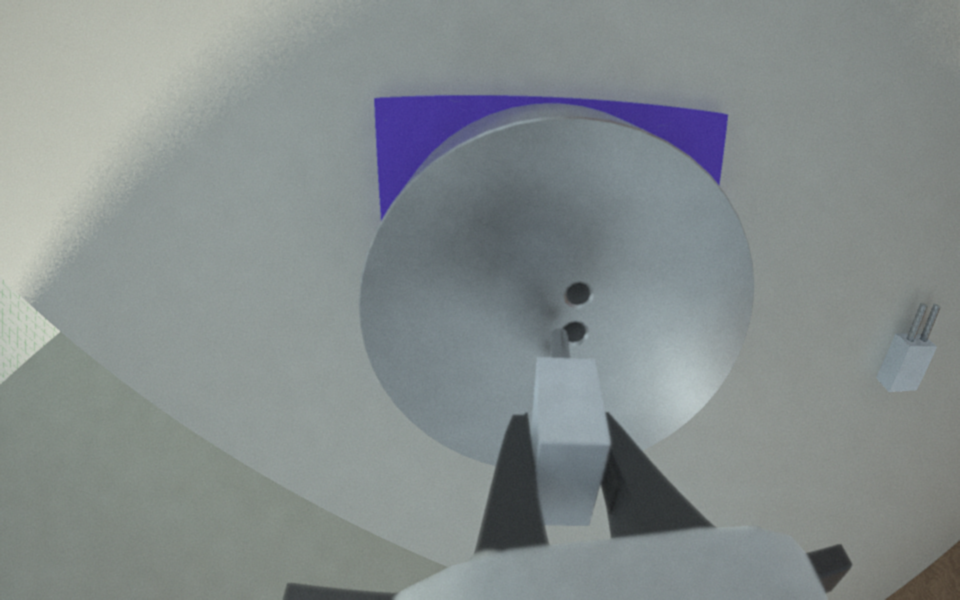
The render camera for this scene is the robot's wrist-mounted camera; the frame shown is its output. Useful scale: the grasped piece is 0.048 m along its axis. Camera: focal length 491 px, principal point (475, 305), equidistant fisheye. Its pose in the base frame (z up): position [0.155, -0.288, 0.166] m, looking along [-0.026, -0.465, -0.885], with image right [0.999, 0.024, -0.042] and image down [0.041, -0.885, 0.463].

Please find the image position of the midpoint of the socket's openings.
(576, 314)
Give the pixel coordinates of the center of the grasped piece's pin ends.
(556, 354)
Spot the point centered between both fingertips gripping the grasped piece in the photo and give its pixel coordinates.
(559, 425)
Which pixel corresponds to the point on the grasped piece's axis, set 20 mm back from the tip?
(560, 401)
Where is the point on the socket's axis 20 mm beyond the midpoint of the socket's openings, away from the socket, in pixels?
(588, 355)
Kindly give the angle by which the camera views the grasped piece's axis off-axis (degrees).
33.6 deg
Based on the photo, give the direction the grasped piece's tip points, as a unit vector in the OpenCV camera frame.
[0.09, -0.46, 0.88]
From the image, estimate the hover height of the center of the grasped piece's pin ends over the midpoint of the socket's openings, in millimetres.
6.1 mm
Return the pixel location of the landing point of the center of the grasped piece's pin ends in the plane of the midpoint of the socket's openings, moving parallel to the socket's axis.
(554, 342)
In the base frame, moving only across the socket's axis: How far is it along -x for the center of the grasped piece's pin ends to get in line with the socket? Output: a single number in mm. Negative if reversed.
-5.2
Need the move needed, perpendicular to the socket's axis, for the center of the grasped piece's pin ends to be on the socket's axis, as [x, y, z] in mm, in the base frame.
[5.2, 9.3, 0.0]
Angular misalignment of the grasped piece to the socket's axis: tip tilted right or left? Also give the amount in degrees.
right, 2.8 deg
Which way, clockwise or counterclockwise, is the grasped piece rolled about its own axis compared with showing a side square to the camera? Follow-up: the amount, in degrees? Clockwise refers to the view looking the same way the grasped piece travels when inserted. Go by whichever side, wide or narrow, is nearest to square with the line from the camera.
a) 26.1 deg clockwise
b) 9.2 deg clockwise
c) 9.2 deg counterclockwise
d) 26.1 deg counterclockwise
b
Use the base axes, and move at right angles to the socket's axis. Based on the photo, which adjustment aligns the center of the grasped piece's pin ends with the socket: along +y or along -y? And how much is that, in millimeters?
+y, 9.3 mm
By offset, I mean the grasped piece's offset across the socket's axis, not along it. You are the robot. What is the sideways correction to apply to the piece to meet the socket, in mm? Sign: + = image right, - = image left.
+7.8 mm
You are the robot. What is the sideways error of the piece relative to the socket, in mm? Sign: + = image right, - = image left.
-7.8 mm
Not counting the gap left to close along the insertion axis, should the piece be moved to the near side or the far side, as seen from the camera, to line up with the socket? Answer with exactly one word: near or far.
near
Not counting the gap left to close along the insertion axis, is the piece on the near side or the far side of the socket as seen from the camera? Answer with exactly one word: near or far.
far
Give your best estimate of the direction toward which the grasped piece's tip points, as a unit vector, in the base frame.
[0.05, 0.00, -1.00]
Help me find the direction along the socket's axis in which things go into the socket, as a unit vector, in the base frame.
[0.00, 0.00, -1.00]
